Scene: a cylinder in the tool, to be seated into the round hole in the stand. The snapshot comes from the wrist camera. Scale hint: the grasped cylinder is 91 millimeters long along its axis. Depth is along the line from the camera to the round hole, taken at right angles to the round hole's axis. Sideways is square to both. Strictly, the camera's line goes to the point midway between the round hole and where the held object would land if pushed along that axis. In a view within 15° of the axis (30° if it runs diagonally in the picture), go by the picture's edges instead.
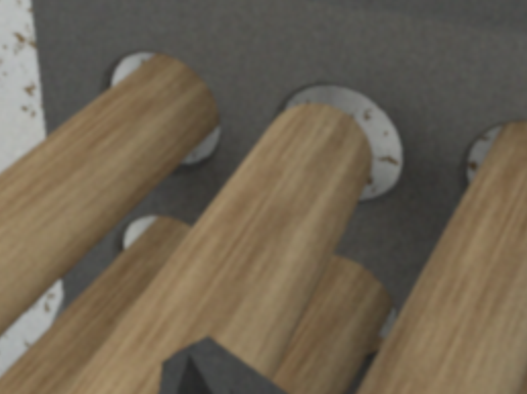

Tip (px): [318, 155]
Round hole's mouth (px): [336, 148]
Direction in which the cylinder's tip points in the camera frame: [0.18, -0.28, 0.94]
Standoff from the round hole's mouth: 9.5 mm
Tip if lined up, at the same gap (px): [312, 179]
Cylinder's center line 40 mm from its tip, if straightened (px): [181, 321]

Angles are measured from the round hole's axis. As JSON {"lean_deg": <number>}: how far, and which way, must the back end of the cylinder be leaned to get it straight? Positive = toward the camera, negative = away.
{"lean_deg": -10}

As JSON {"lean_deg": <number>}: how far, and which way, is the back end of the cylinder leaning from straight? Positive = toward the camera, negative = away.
{"lean_deg": 10}

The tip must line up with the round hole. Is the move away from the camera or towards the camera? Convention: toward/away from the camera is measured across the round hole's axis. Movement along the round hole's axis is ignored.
Away

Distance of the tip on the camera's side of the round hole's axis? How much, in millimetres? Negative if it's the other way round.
4.0

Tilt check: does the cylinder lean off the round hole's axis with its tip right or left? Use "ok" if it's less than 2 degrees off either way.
Left

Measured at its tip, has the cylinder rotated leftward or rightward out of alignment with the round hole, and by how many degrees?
Leftward, 4°
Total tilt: 11 degrees
